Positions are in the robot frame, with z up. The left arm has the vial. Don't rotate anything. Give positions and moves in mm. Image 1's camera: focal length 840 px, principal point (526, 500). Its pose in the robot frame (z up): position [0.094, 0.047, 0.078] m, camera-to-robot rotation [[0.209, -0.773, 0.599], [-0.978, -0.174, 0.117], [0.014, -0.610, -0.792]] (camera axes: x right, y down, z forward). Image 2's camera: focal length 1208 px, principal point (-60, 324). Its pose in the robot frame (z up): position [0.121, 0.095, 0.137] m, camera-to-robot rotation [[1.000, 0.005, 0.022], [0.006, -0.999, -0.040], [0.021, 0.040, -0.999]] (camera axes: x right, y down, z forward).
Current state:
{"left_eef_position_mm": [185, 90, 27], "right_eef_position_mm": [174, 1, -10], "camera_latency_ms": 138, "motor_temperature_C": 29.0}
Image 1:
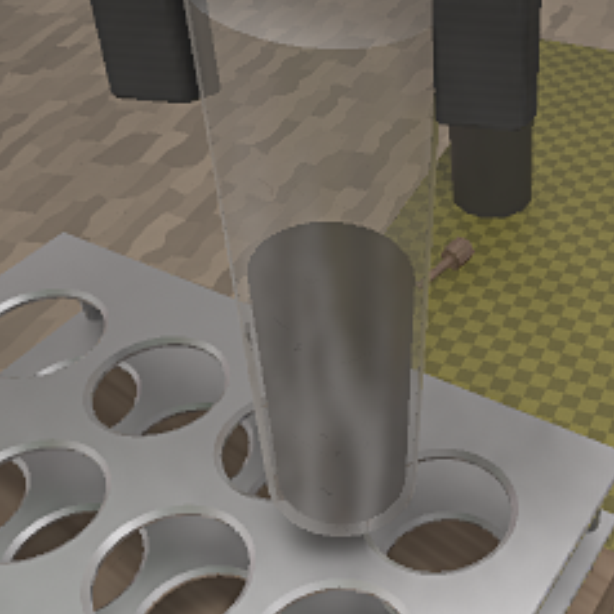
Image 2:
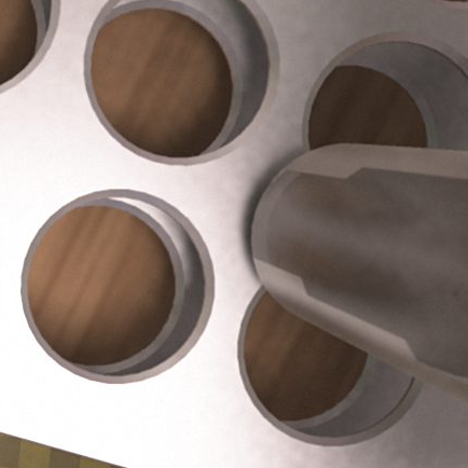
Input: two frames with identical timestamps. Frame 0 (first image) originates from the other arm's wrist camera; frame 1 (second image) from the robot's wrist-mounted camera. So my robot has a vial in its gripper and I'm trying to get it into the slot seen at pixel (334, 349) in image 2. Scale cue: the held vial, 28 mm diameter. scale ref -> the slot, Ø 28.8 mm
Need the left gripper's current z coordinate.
27 mm
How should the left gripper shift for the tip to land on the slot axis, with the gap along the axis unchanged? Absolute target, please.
[187, 72, 27]
